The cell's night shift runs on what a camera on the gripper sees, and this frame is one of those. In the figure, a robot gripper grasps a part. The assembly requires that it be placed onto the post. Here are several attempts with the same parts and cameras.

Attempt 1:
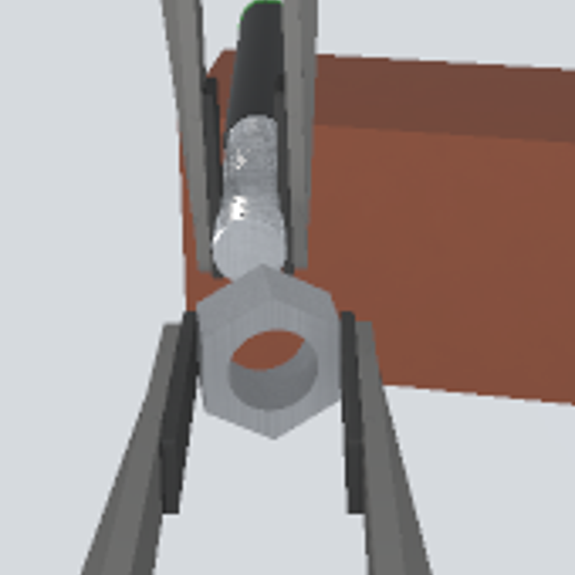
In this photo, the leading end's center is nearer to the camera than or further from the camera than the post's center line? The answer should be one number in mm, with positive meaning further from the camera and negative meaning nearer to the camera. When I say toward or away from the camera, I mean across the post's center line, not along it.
+3

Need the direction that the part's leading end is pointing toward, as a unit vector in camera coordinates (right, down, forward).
[-0.15, -0.29, 0.95]

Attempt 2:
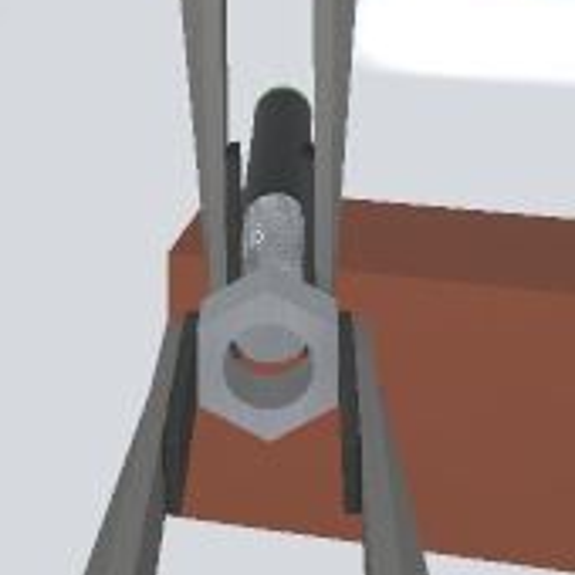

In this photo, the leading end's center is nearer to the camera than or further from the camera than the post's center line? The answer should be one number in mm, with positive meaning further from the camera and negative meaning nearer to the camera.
0

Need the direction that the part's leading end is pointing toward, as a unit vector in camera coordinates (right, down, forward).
[0.02, -0.18, 0.98]

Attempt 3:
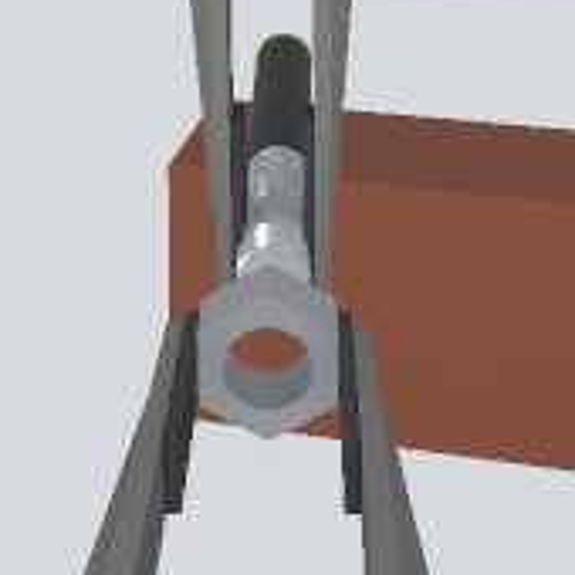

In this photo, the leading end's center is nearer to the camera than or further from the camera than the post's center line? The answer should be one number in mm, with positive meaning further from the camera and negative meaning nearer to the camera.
0

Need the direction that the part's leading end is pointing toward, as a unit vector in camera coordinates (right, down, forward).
[0.02, -0.25, 0.97]

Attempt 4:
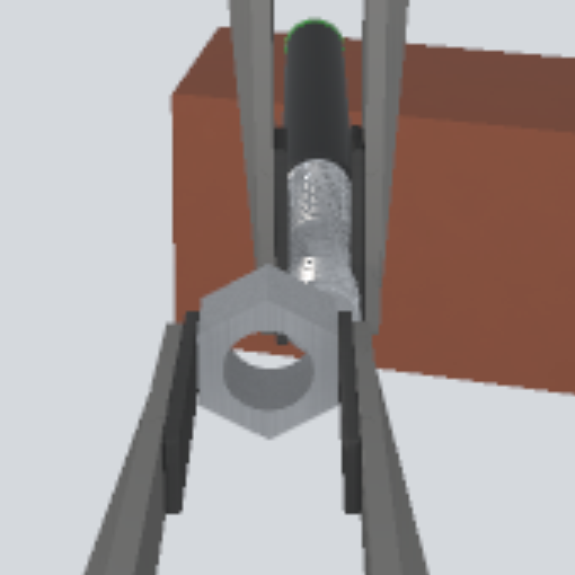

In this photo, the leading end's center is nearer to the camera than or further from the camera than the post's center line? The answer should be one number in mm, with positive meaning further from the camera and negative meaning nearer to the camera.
0

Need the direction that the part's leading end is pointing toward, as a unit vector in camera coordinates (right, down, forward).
[0.02, -0.31, 0.95]

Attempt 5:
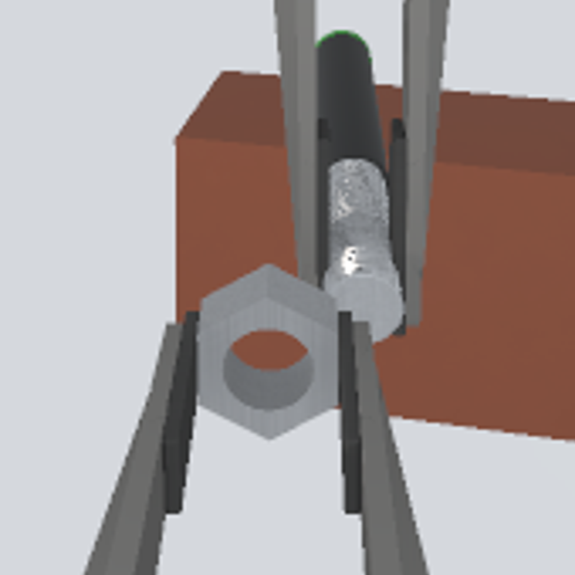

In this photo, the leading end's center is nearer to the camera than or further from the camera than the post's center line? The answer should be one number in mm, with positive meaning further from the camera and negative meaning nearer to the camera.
+1

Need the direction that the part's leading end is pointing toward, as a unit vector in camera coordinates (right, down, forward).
[0.02, -0.28, 0.96]
